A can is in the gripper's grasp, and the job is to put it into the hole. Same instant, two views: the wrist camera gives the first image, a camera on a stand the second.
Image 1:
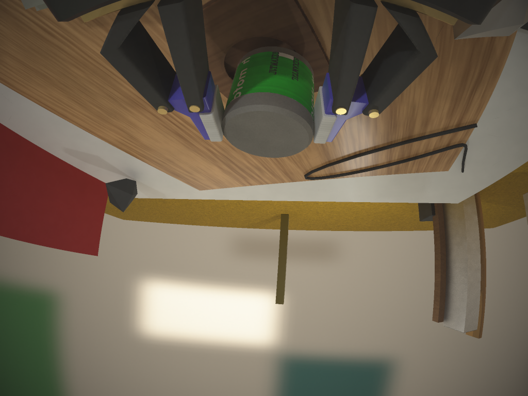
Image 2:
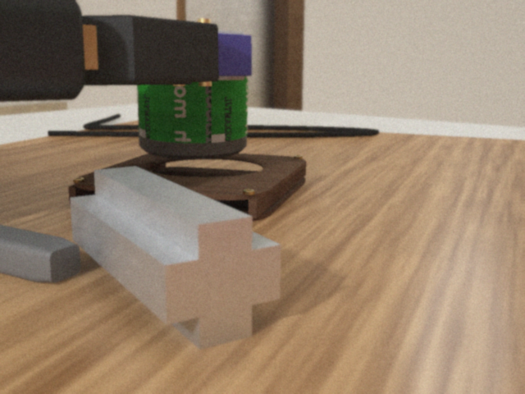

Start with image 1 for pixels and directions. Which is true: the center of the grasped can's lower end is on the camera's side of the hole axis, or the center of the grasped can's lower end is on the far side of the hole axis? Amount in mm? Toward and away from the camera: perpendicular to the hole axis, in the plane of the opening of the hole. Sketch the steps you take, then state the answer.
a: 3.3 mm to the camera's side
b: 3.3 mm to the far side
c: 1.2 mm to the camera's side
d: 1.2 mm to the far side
Image 1: leading end at (275, 74), hole at (262, 68)
Image 2: leading end at (193, 148), hole at (206, 165)
Let g be the gap along the axis, d the offset away from image 1's camera, and s the offset to the right in image 1
s ≈ 8.3 mm
In image 1 it looks 3.4 mm out along the axis: 0.68 g + 0.73 d - 0.03 s = 3.4
In image 2 it looks 7.6 mm out along the axis: 0.98 g + 0.1 d + 0.14 s = 7.6
Solving: g = 6.7 mm, d = -1.2 mm
Final answer: c
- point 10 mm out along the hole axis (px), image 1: (261, 78)
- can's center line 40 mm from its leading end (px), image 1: (267, 124)
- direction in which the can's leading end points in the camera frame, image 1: [0.12, -0.94, 0.31]
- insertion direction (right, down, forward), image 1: [0.07, -0.96, 0.28]
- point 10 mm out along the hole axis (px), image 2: (206, 142)
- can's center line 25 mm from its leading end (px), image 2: (193, 92)
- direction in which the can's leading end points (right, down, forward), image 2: [-0.02, 0.96, 0.28]
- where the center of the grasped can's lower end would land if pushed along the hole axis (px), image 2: (193, 163)
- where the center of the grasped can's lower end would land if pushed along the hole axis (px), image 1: (275, 67)

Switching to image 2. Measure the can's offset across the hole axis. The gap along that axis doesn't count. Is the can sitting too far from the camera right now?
Yes

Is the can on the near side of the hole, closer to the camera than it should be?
No
